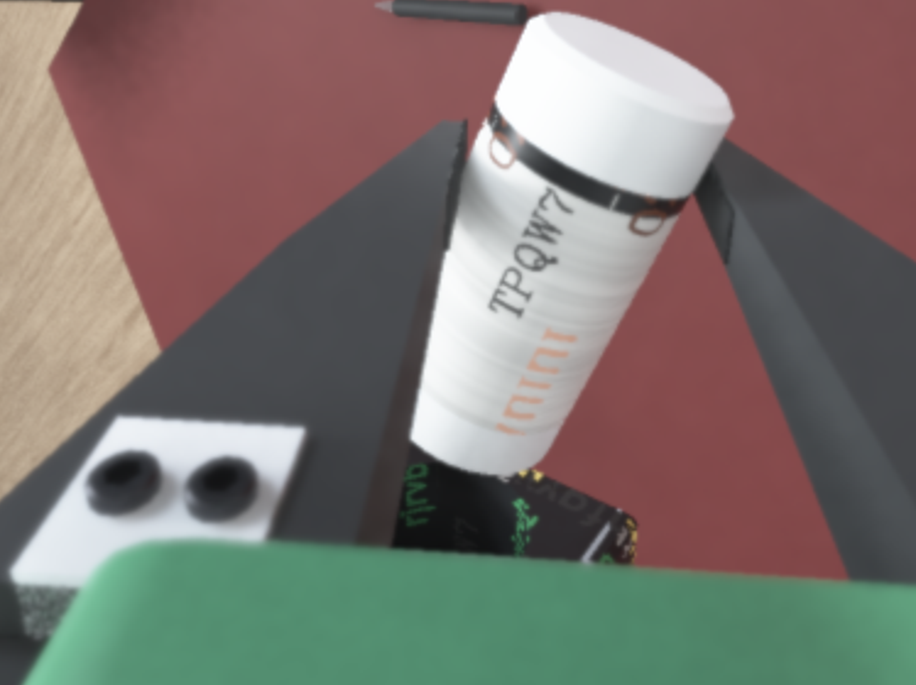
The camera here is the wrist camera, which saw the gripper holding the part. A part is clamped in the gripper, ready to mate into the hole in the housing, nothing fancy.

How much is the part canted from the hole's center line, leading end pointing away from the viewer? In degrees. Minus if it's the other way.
7
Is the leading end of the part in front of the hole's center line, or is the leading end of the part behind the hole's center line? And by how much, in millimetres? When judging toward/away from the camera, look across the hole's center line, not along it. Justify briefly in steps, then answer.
Leading end at (462, 403), hole at (440, 521)
Gap along the axis ≈ 33.4 mm
Pushed straight in, it lands at (460, 537)
Its miss has a component of 15.9 px toward the viewer
Scale that way ≈ 3.37 px/mm
Offset = 15.9 / 3.37 = 4.7 mm
Answer: 4.7 mm in front
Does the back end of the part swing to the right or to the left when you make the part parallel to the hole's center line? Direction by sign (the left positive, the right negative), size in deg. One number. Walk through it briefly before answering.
Leading end at (462, 403)
50 mm back along its center line: (560, 206)
If it were straight, that would be at (467, 176)
The difference has a component of 91.8 px to the right
At about 5.22 px/mm, that's 91.8 / 5.22 = 17.6 mm
Its back end leans asin(17.6 / 50) = 21° that way, so its leading end points to the left
Answer: 21
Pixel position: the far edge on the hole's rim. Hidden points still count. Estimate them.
(442, 462)
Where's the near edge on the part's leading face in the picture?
(458, 467)
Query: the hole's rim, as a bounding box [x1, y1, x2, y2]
[350, 462, 529, 595]
